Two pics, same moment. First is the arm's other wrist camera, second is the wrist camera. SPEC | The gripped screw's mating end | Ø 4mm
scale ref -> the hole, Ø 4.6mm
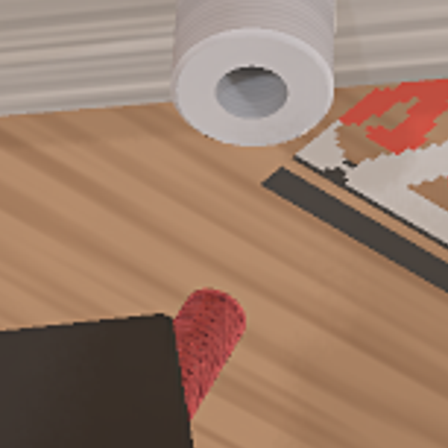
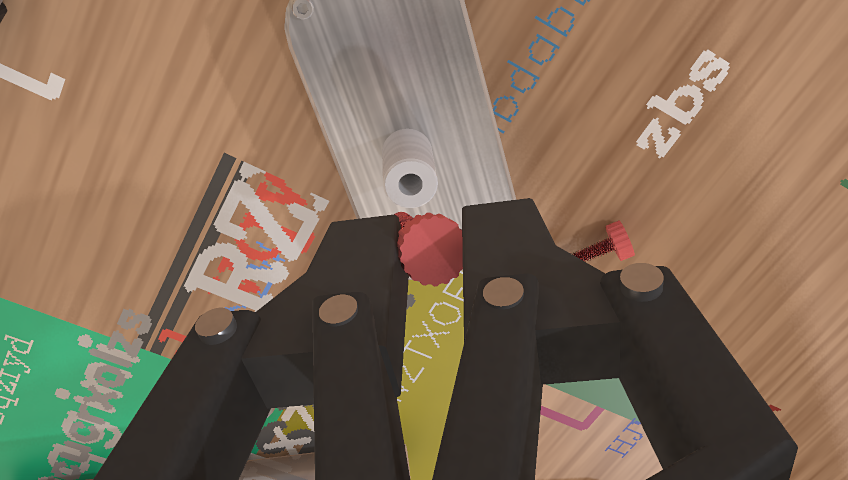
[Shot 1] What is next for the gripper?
Tilt the gripped screw's tail end 18° right and 12° away from the camera, pivoting on its tip. Move the gripped screw 1.5 mm right and 2.3 mm towards the camera. Then guide it straight in.
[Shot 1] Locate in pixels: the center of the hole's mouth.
[251, 93]
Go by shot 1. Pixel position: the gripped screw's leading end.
[216, 314]
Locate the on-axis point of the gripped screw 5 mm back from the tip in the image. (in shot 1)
[187, 361]
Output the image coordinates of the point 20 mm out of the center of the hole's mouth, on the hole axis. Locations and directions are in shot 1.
[241, 324]
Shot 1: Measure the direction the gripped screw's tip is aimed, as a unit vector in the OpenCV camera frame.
[0.50, -0.51, 0.70]
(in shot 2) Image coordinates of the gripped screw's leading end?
[400, 223]
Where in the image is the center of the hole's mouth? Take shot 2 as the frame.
[410, 184]
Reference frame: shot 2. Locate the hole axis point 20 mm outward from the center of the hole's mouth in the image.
[416, 236]
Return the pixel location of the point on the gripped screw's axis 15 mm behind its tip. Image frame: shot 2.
[419, 238]
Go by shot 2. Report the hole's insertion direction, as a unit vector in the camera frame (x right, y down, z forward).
[-0.07, -0.49, 0.87]
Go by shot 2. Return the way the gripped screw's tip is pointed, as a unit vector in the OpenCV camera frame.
[-0.22, -0.17, 0.96]
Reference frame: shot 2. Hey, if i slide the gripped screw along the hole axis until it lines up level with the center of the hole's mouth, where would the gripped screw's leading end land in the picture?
[397, 179]
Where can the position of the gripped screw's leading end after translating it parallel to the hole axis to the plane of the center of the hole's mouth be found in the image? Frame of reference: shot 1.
[226, 117]
